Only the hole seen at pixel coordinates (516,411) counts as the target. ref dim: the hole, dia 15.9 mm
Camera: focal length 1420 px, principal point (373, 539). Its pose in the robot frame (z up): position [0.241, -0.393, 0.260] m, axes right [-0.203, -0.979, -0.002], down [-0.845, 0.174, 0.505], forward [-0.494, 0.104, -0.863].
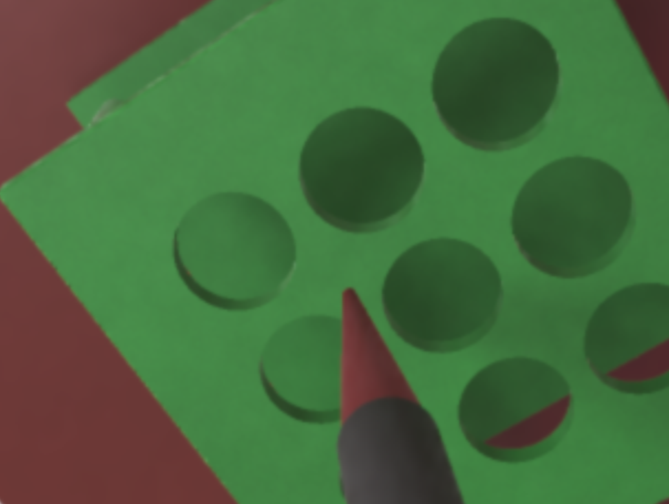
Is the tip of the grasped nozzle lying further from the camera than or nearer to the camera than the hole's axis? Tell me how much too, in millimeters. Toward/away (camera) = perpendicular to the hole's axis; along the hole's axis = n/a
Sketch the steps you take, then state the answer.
Leading end at (349, 294), hole at (516, 411)
Gap along the axis ≈ 6.9 mm
Pushed straight in, it lands at (350, 275)
Its miss has a component of 151.1 px nearer to the camera
Scale that way ≈ 6.98 px/mm
Offset = 151.1 / 6.98 = 21.6 mm
So: nearer, 21.6 mm
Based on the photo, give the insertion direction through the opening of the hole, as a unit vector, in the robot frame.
[0.00, 0.00, -1.00]
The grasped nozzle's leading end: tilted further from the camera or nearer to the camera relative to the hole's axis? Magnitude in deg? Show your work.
If it were straight, the grasped nozzle would be seen about 21° from end-on
It's seen about 18° from end-on
Its tail end leans 21 - 18 = 3° nearer to the camera, so its leading end points further from the camera
So: further, 3°
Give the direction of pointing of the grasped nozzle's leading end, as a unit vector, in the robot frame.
[-0.04, 0.11, -0.99]
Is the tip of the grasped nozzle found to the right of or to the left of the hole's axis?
left
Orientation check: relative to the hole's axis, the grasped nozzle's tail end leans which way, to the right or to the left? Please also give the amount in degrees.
right, 6°
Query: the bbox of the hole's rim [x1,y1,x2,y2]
[458, 357, 573, 462]
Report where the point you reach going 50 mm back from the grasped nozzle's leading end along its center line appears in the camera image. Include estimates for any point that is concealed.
(391, 453)
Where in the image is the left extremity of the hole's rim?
(458, 416)
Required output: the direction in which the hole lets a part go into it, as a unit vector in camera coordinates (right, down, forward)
[0.00, -0.50, 0.86]
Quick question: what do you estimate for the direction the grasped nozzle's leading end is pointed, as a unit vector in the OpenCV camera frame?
[-0.09, -0.45, 0.89]
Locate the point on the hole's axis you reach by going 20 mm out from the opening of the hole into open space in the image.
(529, 479)
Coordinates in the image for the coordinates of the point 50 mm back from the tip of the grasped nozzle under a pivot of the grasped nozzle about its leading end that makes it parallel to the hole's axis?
(340, 481)
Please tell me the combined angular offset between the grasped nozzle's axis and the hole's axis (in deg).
6°
